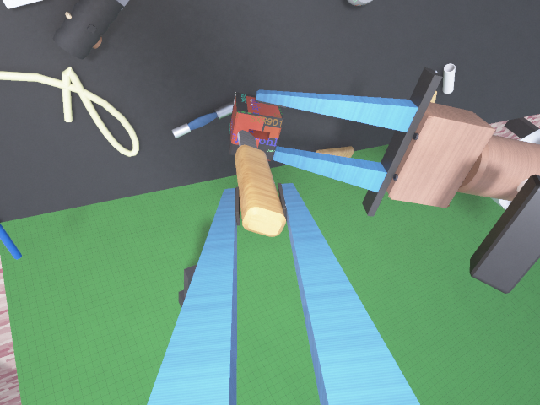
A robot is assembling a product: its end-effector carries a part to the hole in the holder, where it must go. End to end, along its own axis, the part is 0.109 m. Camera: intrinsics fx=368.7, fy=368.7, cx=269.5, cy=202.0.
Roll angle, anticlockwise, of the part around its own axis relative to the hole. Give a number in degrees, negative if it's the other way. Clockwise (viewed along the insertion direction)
-11

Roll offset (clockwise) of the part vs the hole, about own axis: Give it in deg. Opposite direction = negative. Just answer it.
11

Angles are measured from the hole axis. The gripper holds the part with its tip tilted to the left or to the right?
The tip is tilted to the left.

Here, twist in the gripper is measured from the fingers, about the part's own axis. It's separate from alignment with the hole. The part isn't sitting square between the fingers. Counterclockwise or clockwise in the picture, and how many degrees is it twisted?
Clockwise, 27°

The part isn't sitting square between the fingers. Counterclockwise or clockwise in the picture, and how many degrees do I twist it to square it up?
Counterclockwise, 27°

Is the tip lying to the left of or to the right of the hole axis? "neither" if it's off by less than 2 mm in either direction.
left

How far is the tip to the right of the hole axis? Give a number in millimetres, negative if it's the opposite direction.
-8.3

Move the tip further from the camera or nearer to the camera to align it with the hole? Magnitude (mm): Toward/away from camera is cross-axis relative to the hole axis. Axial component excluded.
further, 3.5 mm

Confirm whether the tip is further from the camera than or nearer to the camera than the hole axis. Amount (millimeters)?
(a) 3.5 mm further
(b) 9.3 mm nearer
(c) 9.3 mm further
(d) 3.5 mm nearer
d

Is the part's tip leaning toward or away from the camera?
It's leaning away from the camera.

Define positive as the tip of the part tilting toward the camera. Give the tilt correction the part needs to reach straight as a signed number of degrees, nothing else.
7

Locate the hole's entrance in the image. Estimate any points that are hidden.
[258, 134]

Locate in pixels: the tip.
[245, 131]

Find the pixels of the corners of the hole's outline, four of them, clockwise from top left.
[248, 128], [270, 132], [268, 140], [247, 136]

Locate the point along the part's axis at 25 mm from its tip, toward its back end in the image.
[248, 145]

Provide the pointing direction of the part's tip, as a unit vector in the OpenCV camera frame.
[-0.13, -0.49, 0.86]

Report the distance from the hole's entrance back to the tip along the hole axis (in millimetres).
0.2 mm

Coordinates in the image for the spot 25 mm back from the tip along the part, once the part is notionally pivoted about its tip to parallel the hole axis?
[247, 150]

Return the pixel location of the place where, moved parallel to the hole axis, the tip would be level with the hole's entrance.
[245, 131]

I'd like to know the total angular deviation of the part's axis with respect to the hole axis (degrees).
7°
